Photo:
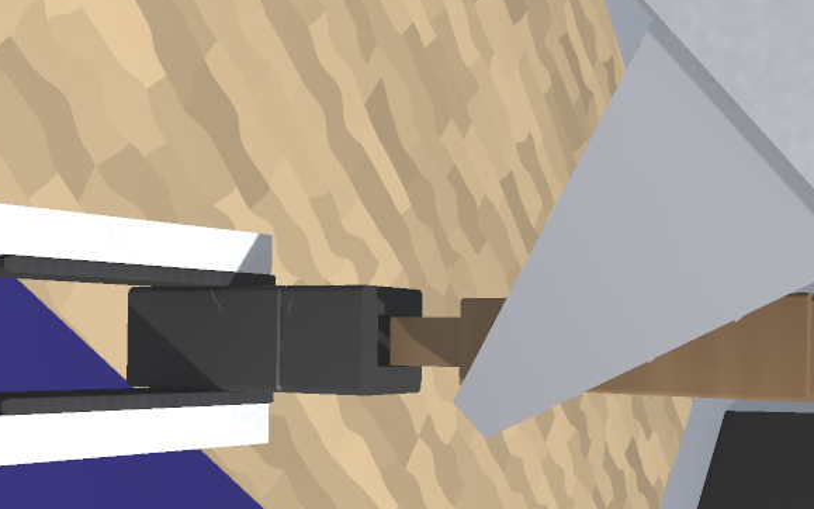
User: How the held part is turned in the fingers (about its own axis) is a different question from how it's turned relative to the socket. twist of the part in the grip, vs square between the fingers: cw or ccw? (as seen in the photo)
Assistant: cw
